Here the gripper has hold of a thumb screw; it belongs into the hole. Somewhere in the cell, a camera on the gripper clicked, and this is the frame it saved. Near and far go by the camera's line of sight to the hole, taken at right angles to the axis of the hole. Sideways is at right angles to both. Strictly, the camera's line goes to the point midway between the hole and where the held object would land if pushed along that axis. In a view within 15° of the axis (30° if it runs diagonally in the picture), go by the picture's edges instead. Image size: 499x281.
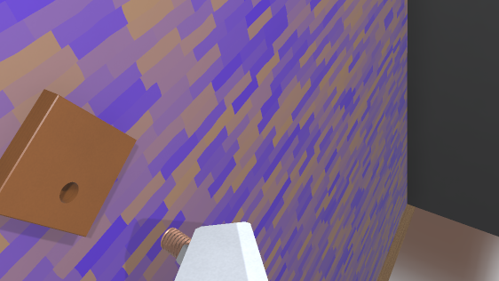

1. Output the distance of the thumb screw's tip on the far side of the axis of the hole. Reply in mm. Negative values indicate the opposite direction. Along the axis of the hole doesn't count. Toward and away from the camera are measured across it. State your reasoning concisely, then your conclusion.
Leading end at [168, 237], hole at [69, 192]
Gap along the axis ≈ 53.7 mm
Pushed straight in, it lands at [77, 184]
Its miss has a component of 2.2 px to the far side
Scale that way ≈ 1.78 px/mm
Offset = 2.2 / 1.78 = 1.2 mm
So: 1.2

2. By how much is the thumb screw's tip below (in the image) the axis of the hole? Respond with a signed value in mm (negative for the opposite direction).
-4.4
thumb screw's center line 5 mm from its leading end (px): [178, 244]
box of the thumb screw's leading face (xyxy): [160, 227, 176, 248]
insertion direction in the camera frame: [-0.79, -0.17, 0.59]
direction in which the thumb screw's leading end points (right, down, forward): [-0.77, -0.22, 0.59]
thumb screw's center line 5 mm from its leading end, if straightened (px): [178, 244]
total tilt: 3°
